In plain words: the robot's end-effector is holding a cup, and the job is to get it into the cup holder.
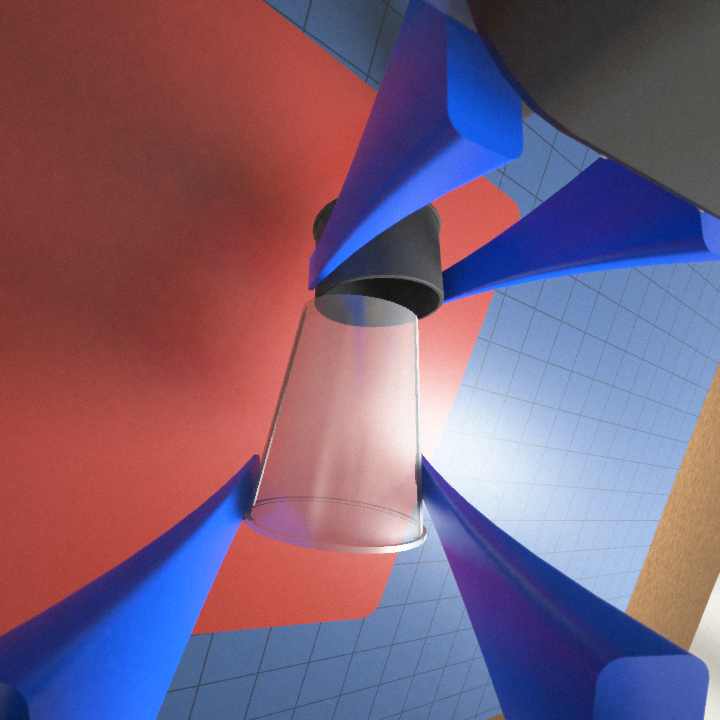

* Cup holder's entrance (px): (378, 306)
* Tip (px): (360, 317)
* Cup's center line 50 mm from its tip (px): (347, 422)
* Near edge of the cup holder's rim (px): (379, 277)
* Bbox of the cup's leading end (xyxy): [303, 294, 417, 334]
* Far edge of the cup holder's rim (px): (377, 326)
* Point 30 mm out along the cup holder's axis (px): (380, 366)
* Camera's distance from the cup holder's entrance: 17.1 cm
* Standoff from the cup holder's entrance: 5 mm
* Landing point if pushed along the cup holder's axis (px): (360, 306)
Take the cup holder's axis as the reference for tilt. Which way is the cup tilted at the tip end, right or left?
Right
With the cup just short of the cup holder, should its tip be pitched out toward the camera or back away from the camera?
Back away from the camera
